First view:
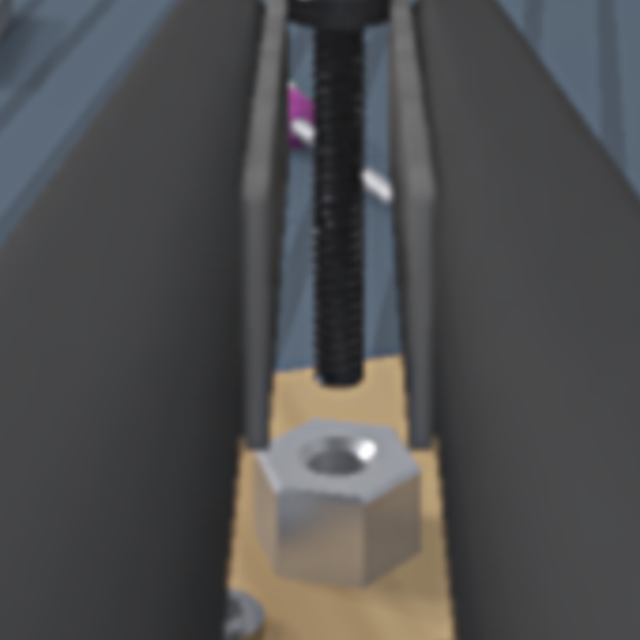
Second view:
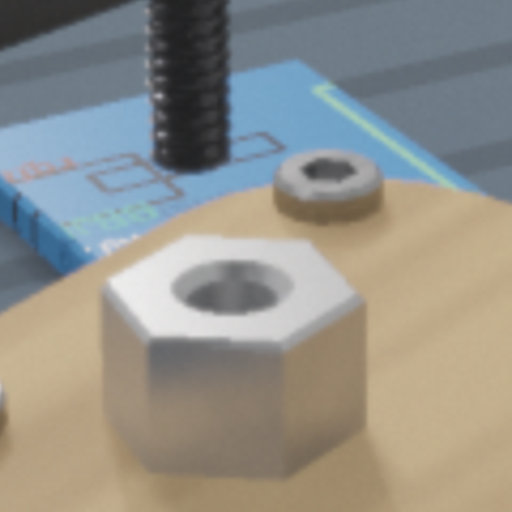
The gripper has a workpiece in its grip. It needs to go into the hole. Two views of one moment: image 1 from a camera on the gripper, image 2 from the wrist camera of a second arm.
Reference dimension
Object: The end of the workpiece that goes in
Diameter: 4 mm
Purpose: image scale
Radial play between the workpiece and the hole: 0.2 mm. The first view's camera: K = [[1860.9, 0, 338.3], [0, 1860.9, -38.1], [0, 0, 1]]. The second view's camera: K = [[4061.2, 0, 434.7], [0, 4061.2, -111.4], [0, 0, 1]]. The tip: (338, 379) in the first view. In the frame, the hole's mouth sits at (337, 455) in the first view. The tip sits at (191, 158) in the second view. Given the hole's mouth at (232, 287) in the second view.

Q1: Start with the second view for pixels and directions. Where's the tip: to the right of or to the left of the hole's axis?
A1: left

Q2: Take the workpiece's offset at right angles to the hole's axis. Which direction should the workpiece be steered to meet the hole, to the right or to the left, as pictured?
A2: It should be steered to the right.

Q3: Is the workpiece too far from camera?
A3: No

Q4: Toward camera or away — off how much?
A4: 1 mm toward the camera.
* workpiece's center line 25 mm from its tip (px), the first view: (338, 50)
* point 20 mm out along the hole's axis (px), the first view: (337, 206)
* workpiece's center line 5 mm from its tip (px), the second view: (189, 61)
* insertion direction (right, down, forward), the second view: [0.00, 0.93, 0.36]
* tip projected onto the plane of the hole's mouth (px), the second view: (193, 300)
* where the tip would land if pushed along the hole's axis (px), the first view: (338, 471)
